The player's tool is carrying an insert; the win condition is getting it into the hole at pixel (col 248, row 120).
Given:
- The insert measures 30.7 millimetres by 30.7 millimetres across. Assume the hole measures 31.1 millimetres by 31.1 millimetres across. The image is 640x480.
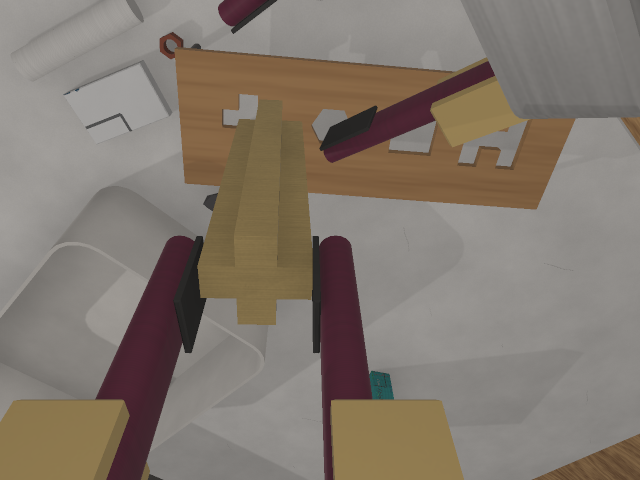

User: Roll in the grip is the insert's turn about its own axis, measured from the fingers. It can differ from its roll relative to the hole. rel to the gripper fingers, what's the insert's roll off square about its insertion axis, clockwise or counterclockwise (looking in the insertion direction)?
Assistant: clockwise
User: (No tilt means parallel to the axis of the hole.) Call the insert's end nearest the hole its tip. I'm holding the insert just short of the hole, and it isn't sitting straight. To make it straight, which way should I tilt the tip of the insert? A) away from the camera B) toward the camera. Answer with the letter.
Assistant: B
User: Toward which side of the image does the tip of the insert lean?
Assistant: Left
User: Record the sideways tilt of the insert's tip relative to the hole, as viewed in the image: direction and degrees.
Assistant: Left, 1.7°
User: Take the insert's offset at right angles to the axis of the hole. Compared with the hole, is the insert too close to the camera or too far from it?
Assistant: Too close
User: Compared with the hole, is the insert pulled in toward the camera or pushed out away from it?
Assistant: Pulled in
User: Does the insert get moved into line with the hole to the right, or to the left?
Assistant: left
